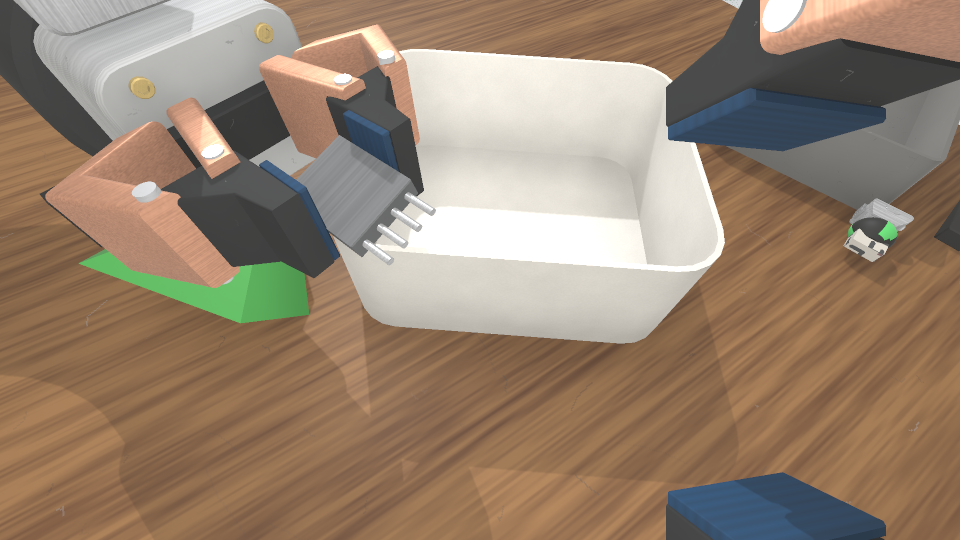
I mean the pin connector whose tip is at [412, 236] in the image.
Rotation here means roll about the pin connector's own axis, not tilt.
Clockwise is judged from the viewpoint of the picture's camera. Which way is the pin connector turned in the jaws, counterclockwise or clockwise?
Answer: Counterclockwise
